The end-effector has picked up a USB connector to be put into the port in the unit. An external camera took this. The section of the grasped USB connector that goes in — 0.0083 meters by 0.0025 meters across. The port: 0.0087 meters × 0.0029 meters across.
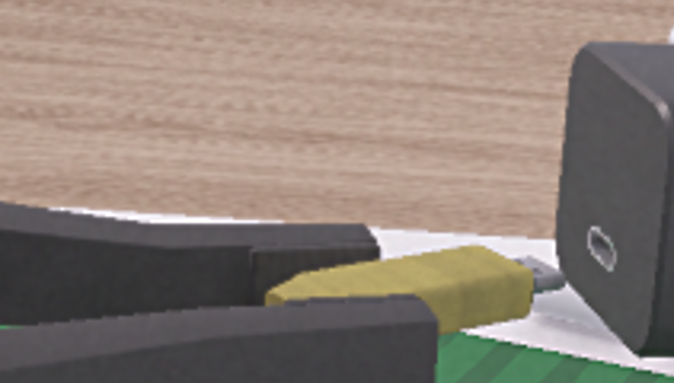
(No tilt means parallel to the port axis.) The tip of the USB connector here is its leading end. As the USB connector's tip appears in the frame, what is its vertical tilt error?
Tip tilted up
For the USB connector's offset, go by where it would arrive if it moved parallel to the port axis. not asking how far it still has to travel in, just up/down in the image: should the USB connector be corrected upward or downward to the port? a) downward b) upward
b
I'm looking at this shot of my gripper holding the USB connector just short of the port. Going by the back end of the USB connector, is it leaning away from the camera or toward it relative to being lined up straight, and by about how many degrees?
Toward the camera, 21°
